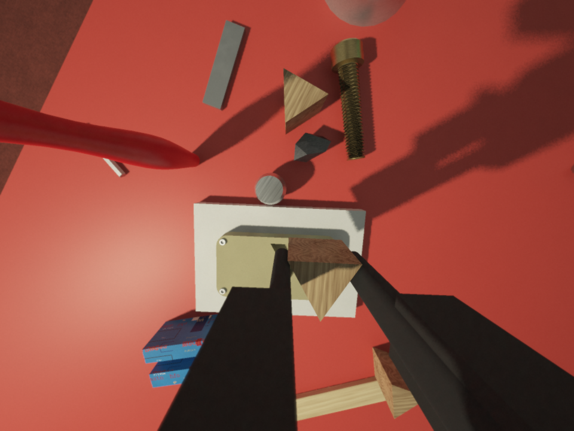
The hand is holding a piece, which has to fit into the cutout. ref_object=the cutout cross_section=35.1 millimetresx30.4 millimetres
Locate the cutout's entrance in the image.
[290, 256]
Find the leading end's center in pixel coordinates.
[314, 253]
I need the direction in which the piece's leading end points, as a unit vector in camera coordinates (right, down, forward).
[0.02, -0.16, 0.99]
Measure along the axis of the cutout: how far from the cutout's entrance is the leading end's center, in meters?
0.037 m
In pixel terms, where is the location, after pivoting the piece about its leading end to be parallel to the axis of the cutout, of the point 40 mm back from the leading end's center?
[324, 280]
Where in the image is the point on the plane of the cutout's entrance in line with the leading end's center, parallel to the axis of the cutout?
[308, 238]
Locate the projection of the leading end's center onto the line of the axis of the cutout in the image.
[292, 275]
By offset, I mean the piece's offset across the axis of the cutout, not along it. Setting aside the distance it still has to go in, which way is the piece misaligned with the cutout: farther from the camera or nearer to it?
Nearer
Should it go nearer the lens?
No
